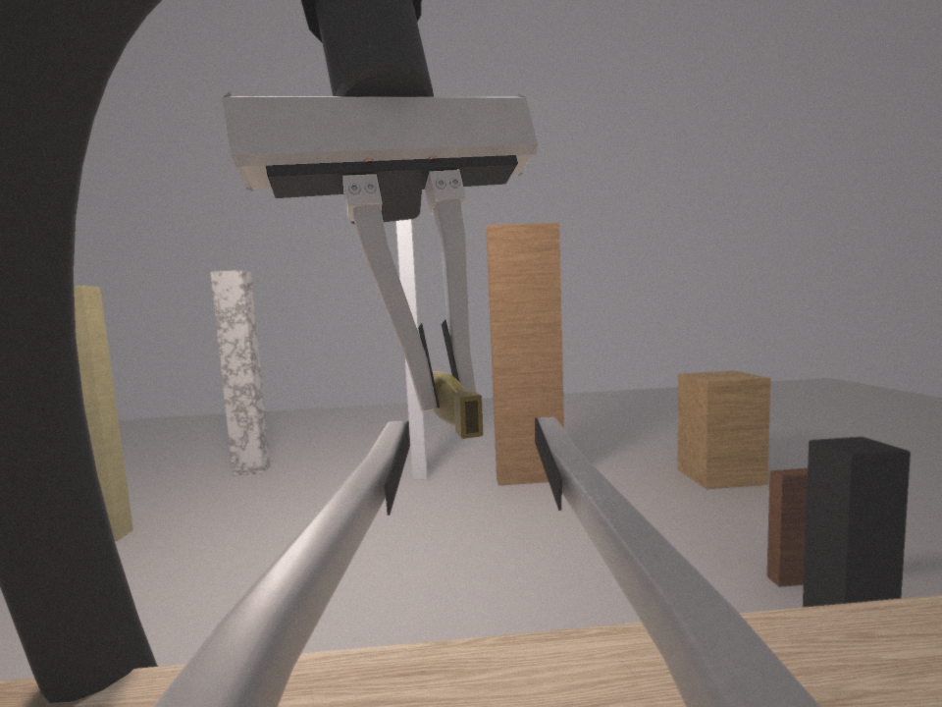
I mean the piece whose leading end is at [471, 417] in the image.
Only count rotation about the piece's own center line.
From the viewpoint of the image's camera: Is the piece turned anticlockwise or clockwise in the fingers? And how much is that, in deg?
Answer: clockwise, 6 degrees
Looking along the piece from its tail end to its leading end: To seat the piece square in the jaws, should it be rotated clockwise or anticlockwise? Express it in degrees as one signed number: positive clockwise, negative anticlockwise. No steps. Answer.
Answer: 6
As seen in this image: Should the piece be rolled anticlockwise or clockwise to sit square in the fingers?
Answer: anticlockwise
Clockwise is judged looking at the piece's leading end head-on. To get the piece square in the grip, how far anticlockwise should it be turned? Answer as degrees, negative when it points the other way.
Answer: 6
